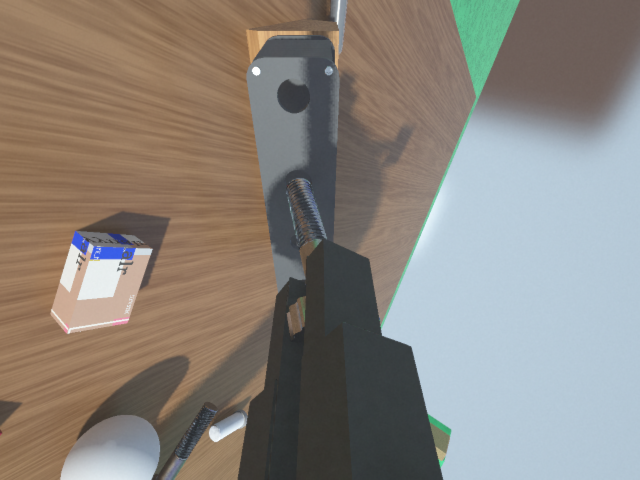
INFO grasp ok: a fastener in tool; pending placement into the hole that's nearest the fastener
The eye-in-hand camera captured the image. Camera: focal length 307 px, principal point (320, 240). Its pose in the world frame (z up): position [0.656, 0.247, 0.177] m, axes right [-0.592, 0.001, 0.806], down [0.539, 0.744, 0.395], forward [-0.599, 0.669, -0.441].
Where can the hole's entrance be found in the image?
(298, 182)
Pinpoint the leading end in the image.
(298, 187)
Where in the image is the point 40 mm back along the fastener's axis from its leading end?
(311, 236)
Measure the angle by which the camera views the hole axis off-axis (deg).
32°
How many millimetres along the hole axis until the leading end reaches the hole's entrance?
5.1 mm
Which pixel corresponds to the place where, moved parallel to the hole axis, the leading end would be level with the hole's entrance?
(299, 183)
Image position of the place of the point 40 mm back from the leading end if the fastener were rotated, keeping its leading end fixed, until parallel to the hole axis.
(294, 229)
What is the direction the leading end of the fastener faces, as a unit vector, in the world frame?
[-0.66, -0.14, -0.74]
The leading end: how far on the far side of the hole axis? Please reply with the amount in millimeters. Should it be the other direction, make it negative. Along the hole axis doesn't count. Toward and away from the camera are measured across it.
0.6
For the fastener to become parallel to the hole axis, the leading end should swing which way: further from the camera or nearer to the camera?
further
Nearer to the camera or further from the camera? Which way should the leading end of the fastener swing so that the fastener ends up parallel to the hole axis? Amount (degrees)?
further, 7°
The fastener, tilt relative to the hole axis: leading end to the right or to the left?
left
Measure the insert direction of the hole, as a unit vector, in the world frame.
[-0.81, 0.00, -0.59]
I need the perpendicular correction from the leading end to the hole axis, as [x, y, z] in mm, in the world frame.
[0.2, -0.7, -0.3]
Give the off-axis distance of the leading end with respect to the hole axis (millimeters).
0.8 mm
